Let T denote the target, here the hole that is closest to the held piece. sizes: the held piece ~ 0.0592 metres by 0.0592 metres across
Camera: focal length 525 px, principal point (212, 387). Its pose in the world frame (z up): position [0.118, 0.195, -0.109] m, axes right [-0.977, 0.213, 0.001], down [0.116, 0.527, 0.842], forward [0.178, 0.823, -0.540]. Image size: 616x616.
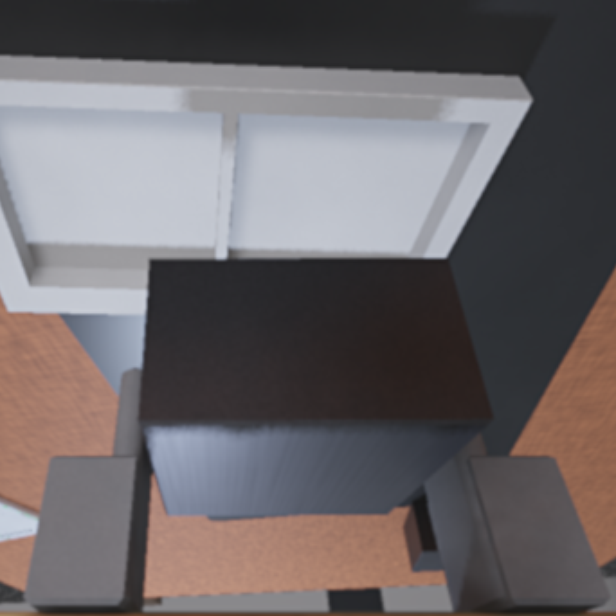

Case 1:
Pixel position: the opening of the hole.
(335, 221)

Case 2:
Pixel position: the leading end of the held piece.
(281, 338)

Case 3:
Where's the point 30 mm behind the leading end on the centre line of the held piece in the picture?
(290, 451)

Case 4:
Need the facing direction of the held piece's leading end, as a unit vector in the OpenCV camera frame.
[-0.01, -0.88, 0.47]

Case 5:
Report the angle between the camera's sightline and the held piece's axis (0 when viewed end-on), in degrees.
57 degrees

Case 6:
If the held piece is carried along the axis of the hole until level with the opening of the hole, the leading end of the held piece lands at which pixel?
(270, 220)

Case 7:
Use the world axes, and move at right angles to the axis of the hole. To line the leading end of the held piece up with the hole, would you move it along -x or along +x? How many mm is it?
-x, 19 mm

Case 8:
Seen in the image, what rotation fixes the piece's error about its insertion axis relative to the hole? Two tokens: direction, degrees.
clockwise 2

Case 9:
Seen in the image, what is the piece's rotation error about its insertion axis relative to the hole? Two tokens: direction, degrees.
anticlockwise 2

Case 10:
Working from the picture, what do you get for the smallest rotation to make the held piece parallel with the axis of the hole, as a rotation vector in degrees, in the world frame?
[4, -1, 0]

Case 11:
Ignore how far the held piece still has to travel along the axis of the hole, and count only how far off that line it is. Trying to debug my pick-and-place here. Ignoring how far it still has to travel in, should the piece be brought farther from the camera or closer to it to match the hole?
Farther

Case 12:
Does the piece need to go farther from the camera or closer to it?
Farther from the camera, by 5 mm.

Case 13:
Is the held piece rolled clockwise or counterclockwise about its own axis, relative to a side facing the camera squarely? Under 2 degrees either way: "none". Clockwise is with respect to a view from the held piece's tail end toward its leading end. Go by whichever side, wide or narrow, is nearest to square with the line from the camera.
Clockwise

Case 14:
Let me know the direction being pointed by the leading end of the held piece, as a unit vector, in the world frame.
[-0.01, -0.07, -1.00]

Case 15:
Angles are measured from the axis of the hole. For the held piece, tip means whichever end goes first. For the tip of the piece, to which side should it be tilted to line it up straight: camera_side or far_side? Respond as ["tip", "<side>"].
["tip", "far_side"]

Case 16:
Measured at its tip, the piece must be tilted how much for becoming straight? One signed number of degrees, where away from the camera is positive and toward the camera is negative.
+4°

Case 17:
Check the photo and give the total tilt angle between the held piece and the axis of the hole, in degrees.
4 degrees
